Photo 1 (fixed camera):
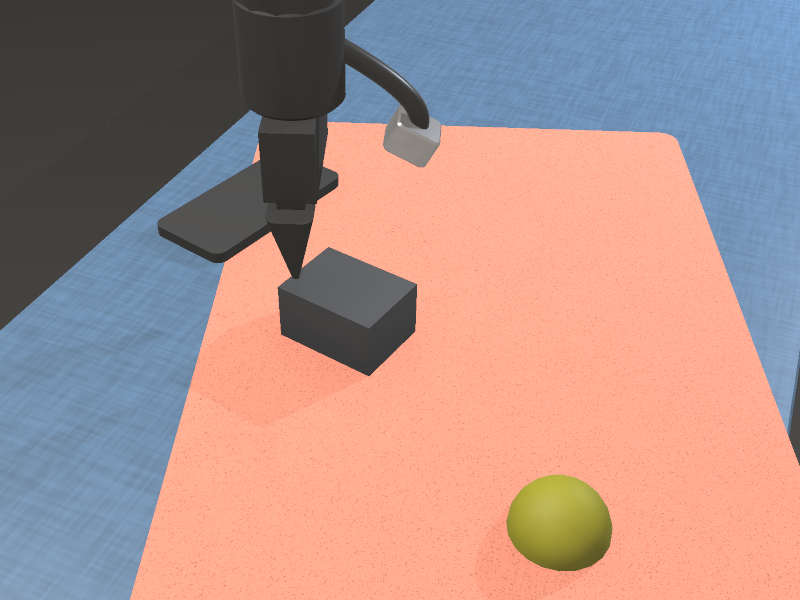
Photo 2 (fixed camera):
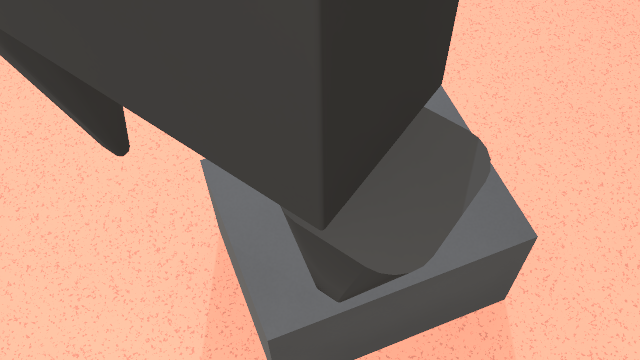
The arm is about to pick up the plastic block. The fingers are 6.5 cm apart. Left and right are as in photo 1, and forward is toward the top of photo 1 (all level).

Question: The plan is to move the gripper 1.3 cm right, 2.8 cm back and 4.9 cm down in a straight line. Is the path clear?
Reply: No.
